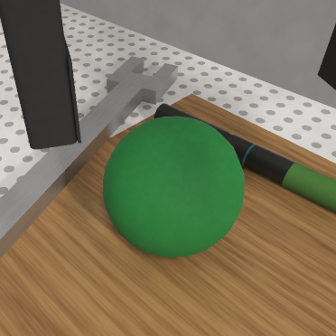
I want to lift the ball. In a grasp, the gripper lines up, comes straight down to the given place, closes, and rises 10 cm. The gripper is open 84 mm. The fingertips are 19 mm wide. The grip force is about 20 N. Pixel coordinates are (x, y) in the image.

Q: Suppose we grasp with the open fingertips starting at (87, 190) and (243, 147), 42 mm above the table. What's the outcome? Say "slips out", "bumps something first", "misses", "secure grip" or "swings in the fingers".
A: secure grip
